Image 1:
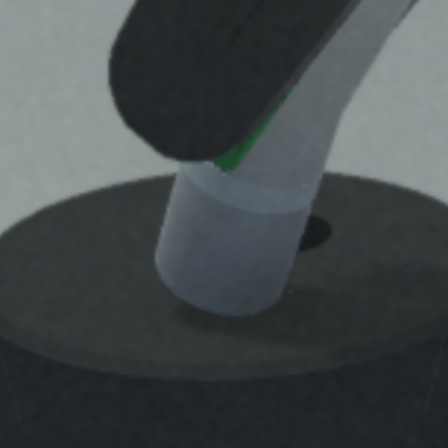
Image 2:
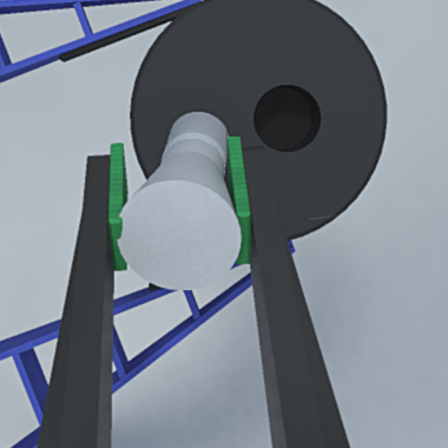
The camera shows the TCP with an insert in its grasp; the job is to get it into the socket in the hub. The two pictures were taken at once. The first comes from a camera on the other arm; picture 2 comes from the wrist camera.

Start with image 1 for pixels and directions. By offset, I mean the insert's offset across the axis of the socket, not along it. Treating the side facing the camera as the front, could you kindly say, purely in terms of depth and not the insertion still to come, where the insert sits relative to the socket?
In front of it
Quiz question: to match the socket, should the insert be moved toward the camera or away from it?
Away from it
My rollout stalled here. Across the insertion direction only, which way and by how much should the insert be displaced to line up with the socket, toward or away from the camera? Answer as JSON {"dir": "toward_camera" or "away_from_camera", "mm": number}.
{"dir": "away_from_camera", "mm": 18.5}
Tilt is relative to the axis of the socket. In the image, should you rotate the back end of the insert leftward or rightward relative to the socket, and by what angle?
Leftward, 17°
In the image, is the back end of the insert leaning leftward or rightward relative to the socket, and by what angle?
Rightward, 17°
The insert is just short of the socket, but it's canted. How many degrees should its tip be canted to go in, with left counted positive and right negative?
-17°
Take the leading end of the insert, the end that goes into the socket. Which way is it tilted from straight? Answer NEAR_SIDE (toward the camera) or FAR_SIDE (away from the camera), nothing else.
FAR_SIDE
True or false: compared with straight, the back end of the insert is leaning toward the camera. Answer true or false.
true
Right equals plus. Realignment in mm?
4.9 mm
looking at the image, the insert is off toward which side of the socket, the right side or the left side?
the left side
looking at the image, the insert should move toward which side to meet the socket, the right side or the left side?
the right side
